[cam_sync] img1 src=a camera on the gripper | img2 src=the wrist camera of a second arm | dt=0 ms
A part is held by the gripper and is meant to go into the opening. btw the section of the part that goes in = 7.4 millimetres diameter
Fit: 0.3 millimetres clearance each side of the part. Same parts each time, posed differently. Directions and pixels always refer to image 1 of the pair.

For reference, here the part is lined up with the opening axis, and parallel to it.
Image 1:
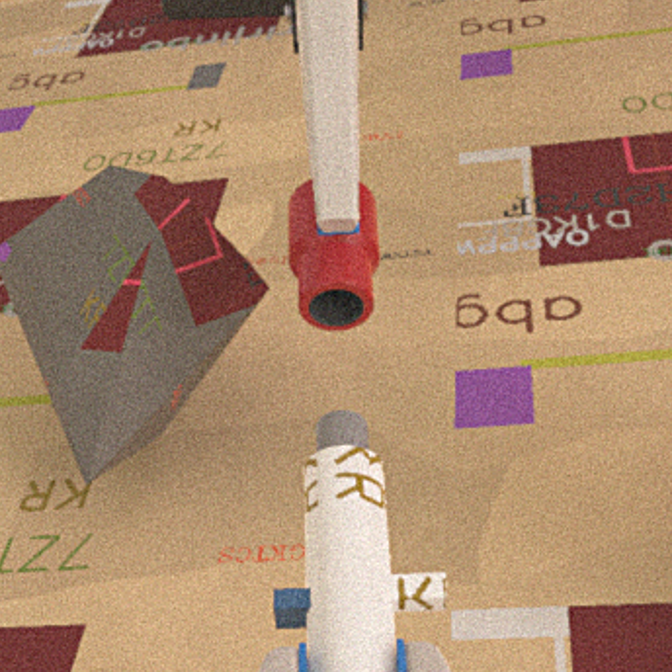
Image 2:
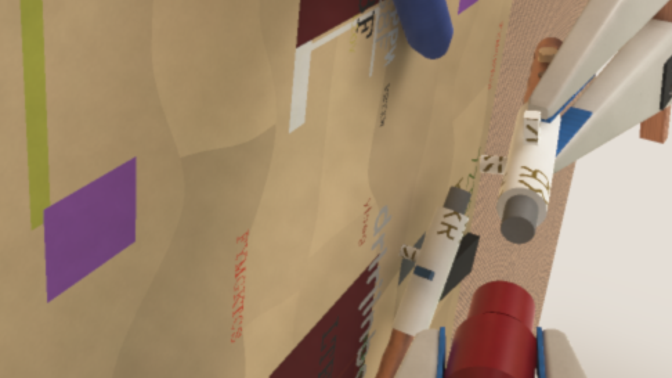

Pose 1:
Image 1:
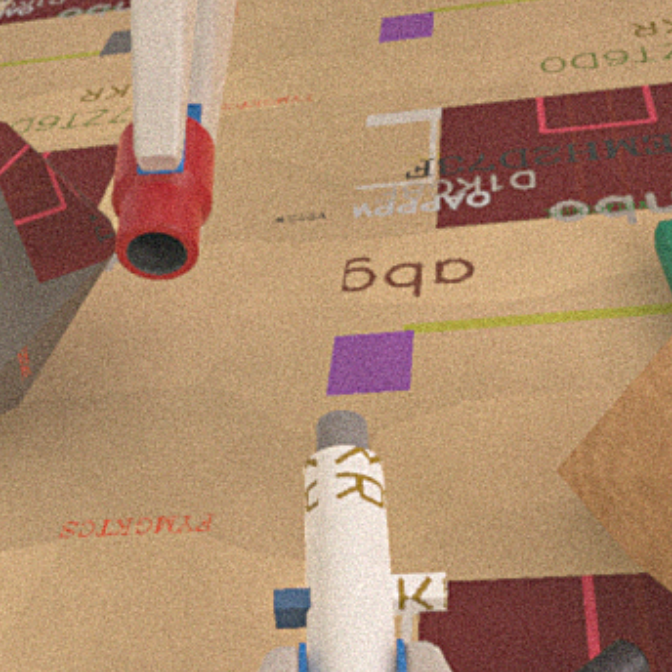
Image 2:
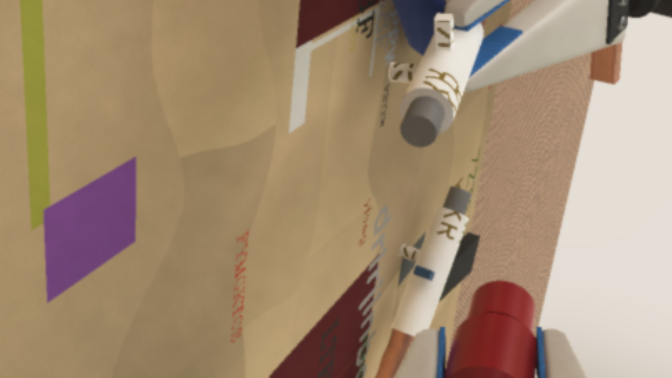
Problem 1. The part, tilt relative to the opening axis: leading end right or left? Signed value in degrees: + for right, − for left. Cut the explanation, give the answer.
0
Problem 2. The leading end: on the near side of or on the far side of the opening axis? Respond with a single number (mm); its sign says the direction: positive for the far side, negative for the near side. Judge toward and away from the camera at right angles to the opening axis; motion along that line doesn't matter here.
16
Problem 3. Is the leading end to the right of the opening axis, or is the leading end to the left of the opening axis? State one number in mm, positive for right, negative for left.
27
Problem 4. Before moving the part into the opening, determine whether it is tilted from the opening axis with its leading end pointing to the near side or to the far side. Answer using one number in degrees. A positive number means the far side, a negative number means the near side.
0
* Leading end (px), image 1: (341, 424)
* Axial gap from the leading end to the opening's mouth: 17 mm

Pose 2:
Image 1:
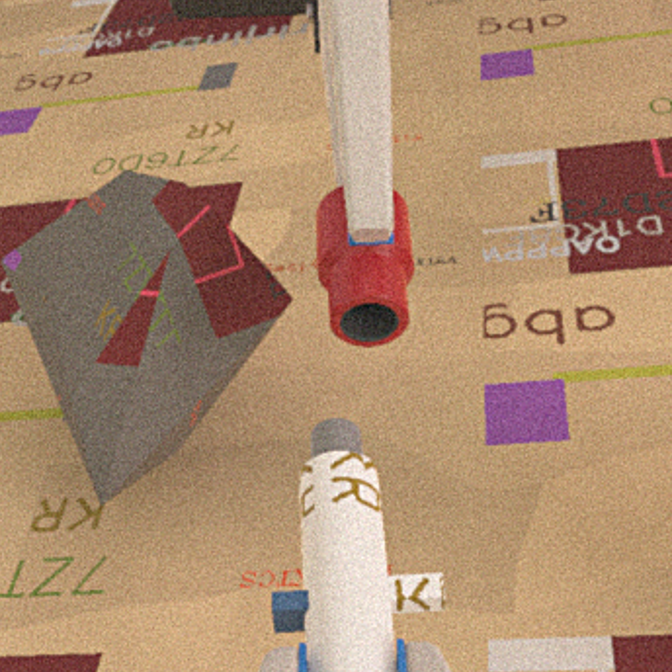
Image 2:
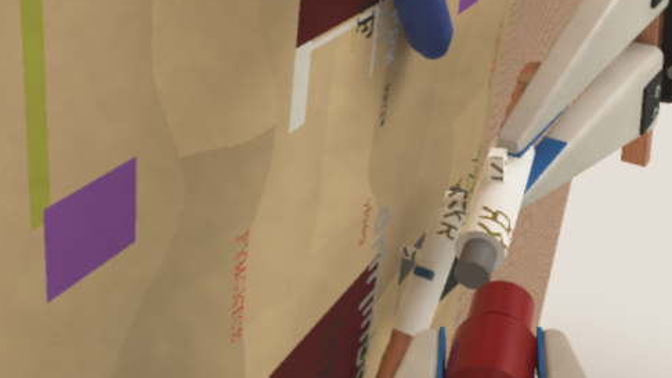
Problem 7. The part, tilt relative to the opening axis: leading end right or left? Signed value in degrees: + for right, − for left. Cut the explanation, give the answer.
-1
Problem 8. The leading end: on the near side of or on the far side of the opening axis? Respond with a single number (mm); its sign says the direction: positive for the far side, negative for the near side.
8
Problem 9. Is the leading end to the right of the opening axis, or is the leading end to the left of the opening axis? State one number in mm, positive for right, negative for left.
-6
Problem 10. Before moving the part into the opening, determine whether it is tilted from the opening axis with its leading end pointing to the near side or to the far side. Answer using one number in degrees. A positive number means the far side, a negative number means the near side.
3
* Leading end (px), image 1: (335, 433)
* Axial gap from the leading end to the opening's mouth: 14 mm

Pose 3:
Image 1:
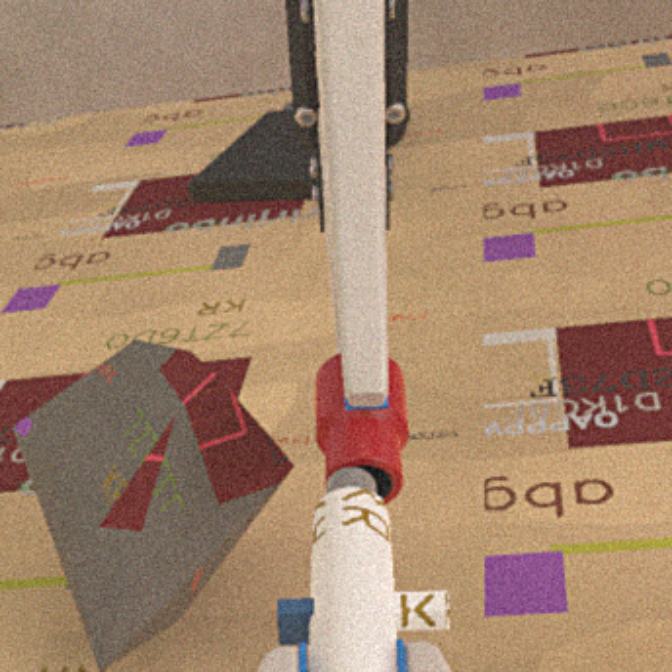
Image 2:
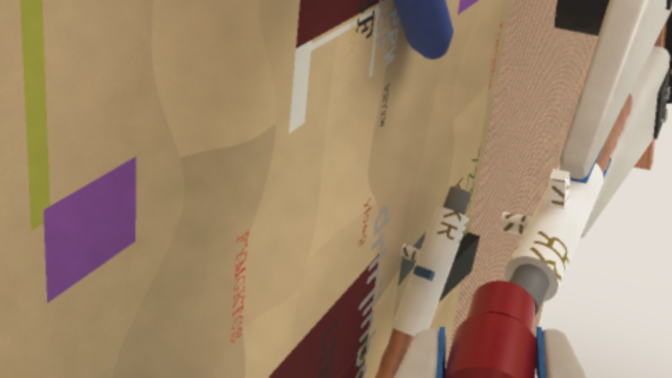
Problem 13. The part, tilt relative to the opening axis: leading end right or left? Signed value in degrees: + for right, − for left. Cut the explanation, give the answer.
1
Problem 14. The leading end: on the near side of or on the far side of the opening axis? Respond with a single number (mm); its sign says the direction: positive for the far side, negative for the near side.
-3
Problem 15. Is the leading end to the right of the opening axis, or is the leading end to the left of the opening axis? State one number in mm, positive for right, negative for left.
-2
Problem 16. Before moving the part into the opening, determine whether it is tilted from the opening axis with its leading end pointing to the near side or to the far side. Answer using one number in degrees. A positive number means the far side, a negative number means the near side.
11
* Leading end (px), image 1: (350, 486)
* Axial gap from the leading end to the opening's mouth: 3 mm

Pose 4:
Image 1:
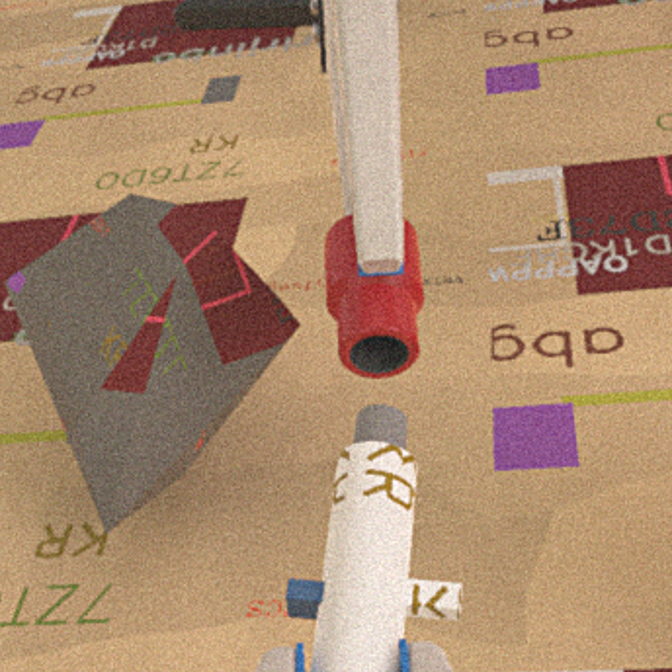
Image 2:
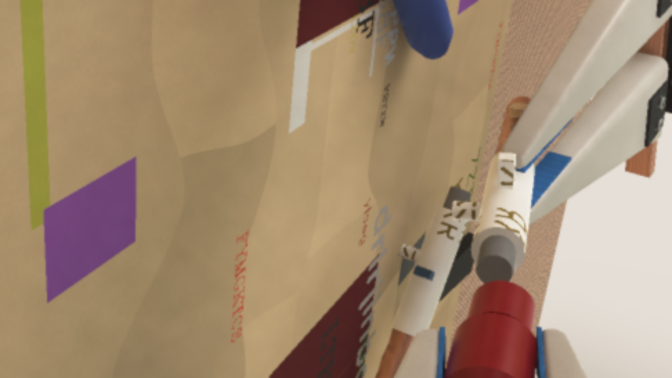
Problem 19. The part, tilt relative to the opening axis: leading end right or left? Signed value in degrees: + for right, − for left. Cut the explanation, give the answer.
8
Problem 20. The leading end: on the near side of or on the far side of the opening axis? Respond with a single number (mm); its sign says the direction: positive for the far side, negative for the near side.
3
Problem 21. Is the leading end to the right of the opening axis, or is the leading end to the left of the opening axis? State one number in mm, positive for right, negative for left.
0
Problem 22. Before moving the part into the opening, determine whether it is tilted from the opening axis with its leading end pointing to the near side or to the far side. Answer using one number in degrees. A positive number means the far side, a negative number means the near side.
-2
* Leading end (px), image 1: (382, 418)
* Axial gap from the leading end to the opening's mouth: 9 mm
